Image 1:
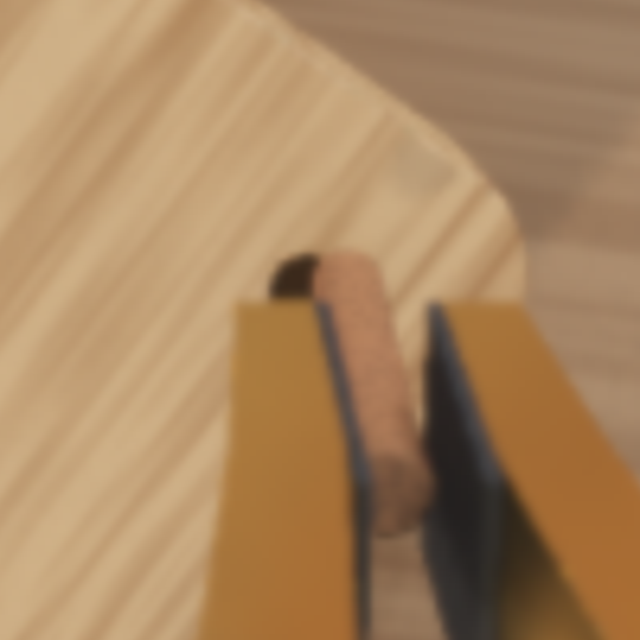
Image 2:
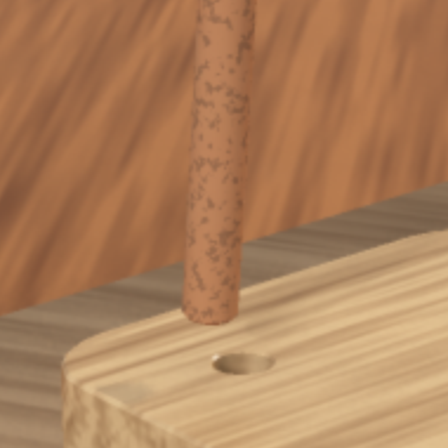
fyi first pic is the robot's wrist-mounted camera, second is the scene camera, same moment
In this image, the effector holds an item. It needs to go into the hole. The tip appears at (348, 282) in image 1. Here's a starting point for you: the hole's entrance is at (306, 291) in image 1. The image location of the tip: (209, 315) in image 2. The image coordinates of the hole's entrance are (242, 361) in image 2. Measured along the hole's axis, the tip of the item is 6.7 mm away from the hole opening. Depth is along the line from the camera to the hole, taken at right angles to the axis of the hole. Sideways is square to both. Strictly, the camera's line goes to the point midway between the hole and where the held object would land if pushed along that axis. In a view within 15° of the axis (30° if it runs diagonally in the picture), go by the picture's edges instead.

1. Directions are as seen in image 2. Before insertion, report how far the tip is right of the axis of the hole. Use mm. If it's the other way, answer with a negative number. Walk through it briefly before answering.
Tip at (209, 315), hole at (242, 361)
Gap along the axis ≈ 6.7 mm
Pushed straight in, it lands at (210, 368)
Its miss has a component of 32.1 px left
Scale that way ≈ 8.38 px/mm
Offset = 32.1 / 8.38 = 3.8 mm
Answer: -3.8

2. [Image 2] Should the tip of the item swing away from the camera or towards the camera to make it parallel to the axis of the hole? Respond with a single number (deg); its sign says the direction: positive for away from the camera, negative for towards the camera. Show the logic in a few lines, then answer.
If it were straight, the item would be seen about 68° from end-on
It's seen about 66° from end-on
Its rear end leans 68 - 66 = 2° towards the camera, so its tip points away from the camera
Answer: -2

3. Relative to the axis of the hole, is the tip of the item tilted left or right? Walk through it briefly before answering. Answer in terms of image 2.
Tip at (209, 315)
30 mm back along its center line: (223, 76)
If it were straight, that would be at (206, 72)
The difference has a component of 16.7 px right
At about 8.74 px/mm, that's 16.7 / 8.74 = 1.9 mm
Its rear end leans asin(1.9 / 30) = 4° that way, so its tip points left
Answer: Left

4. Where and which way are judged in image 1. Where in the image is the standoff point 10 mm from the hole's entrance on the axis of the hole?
(317, 319)

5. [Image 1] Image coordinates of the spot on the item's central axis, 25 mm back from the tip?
(360, 351)

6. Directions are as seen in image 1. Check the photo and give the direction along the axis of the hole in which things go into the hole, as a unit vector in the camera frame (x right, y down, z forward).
[0.00, -0.05, 1.00]

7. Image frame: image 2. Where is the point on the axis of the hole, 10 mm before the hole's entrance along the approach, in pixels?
(241, 283)

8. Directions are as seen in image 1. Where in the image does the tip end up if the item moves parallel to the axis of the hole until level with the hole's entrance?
(340, 264)

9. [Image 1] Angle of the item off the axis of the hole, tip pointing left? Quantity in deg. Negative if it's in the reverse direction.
-3

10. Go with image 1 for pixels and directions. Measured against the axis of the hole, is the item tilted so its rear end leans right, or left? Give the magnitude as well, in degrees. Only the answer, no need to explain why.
3 degrees left
